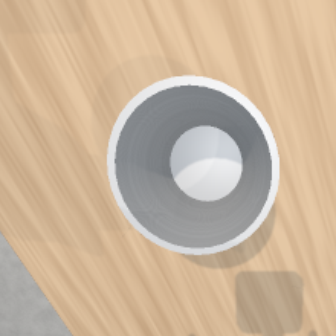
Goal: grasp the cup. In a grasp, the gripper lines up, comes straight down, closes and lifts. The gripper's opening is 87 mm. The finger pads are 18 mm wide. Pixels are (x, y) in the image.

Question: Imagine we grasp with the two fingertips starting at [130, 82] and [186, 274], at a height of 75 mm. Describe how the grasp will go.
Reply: The fingers miss it, and close on air.
